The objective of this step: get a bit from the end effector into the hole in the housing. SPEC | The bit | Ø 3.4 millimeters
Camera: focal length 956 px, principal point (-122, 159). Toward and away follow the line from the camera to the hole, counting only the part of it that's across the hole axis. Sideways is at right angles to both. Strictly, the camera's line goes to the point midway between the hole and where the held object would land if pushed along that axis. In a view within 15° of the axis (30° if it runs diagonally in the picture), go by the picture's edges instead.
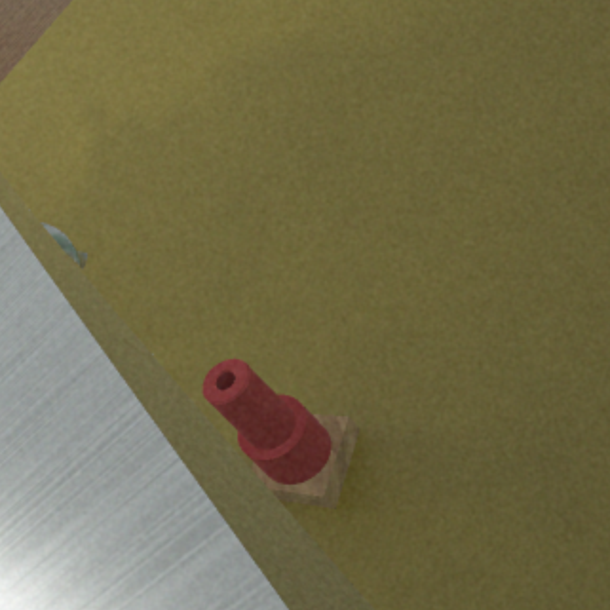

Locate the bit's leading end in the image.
(83, 261)
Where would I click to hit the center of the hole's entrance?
(224, 380)
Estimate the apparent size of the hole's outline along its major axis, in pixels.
22
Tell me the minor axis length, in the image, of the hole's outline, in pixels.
16
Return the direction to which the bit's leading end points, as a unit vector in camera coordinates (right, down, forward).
[0.80, 0.56, 0.22]
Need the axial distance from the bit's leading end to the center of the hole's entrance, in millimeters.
42
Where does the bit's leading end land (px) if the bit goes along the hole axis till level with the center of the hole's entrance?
(238, 414)
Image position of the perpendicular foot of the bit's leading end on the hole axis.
(76, 231)
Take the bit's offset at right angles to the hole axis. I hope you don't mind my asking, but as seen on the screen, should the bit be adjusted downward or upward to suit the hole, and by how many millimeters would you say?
Upward, 2 mm
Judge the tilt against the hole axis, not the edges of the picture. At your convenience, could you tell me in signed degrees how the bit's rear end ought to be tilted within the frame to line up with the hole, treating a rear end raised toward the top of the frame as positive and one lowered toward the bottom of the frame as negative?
+8.7°
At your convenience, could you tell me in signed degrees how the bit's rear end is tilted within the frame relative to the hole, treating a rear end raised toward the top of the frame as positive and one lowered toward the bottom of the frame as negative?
-8.7°
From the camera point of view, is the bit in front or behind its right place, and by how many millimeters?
In front, 8 mm
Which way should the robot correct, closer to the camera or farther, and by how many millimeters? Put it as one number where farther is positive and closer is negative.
+8 mm
